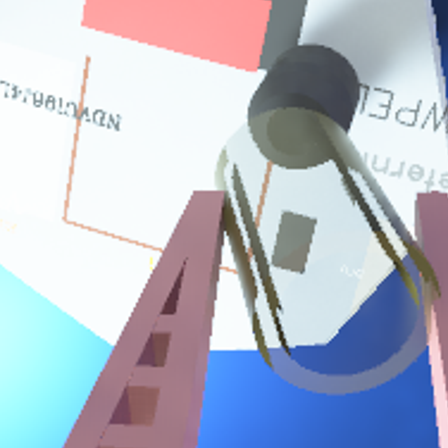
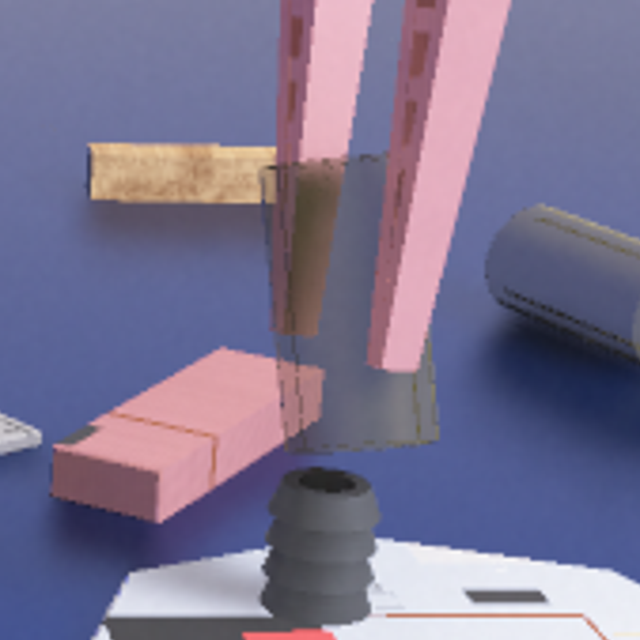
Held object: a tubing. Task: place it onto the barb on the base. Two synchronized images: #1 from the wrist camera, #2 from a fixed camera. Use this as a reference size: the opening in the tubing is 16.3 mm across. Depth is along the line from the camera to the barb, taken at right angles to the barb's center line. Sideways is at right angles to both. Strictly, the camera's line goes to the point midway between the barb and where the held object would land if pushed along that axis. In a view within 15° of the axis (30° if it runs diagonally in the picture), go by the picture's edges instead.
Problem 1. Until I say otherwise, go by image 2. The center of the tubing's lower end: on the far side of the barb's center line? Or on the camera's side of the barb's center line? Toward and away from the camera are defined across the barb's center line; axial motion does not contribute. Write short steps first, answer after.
Image 2: leading end at [361, 446], barb at [326, 482]
Image 1: leading end at [287, 175], barb at [292, 131]
Let g be the gap along the axis, d the offset away from image 2's camera, and s the offset to the right in image 2
s ≈ 4.3 mm
In image 2 it looks 5.6 mm out along the axis: 0.94 g + 0.35 d = 5.6
In image 1 it looks 2.0 mm across the axis (right is positive): 0.99 d - 0.1 s = 2.0
Solving: g = 5.0 mm, d = 2.5 mm
Final answer: far side
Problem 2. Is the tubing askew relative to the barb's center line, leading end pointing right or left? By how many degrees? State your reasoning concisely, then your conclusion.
Leading end at [361, 446]
30 mm back along its center line: [342, 239]
If it were straight, that would be at [381, 246]
The difference has a component of 39.9 px left
At about 7.35 px/mm, that's 39.9 / 7.35 = 5.4 mm
Its rear end leans asin(5.4 / 30) = 10° that way, so its leading end points right
Final answer: right, 10 deg
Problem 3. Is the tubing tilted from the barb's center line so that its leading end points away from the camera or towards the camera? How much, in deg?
towards, 16 deg
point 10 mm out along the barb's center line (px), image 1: [280, 157]
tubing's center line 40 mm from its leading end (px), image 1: [345, 309]
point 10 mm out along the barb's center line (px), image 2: [333, 417]
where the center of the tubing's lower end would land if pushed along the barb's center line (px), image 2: [358, 480]
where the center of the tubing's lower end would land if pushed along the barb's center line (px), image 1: [293, 162]
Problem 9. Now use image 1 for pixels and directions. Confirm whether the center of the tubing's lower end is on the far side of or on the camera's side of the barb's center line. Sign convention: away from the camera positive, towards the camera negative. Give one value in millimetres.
4.6
